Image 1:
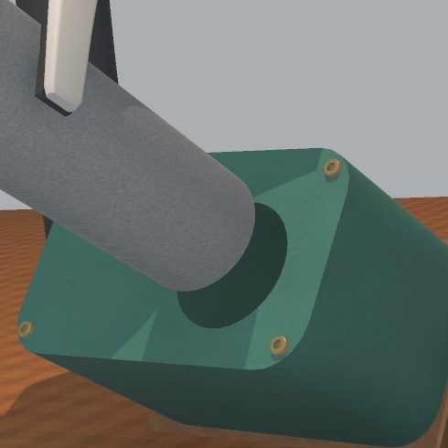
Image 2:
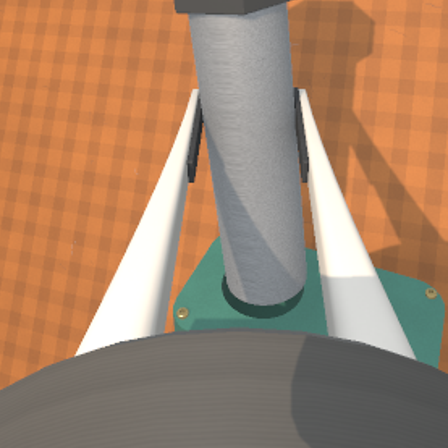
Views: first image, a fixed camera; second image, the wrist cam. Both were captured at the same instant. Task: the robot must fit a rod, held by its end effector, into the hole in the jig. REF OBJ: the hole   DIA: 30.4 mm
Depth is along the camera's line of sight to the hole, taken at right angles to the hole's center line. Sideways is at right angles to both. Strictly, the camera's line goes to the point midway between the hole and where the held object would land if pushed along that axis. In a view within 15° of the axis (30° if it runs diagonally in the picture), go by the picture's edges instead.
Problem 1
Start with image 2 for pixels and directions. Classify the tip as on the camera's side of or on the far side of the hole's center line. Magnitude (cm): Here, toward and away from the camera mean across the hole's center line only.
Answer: 0.46 cm to the camera's side

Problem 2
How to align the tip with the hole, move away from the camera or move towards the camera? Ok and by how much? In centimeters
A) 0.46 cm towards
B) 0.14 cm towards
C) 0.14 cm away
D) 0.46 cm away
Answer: D

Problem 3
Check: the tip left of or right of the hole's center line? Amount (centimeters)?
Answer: 0.13 cm right

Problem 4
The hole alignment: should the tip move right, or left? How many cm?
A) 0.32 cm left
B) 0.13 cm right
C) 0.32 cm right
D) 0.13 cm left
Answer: D

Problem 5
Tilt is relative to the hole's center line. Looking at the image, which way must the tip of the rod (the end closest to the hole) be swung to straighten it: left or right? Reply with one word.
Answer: left

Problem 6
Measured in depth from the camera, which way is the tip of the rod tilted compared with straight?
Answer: Toward the camera

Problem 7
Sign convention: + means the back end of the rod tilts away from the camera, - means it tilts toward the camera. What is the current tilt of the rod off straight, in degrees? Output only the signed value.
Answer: +4.7

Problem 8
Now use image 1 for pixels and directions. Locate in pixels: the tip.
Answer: [198, 229]

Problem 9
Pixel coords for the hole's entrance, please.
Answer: [231, 264]

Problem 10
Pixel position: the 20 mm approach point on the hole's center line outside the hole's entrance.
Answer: [170, 225]

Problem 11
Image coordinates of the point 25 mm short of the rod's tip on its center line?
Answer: [128, 181]

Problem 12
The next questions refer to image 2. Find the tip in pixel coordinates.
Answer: [266, 274]

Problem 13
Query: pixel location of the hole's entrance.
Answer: [262, 284]

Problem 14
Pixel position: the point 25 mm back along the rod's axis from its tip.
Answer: [260, 216]

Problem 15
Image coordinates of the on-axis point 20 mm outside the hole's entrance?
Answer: [263, 243]

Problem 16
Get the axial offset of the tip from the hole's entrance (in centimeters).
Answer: 0.96

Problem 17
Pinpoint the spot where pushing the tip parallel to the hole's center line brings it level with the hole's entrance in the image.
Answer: [266, 294]

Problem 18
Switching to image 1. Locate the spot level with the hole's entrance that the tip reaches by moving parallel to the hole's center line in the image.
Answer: [226, 248]
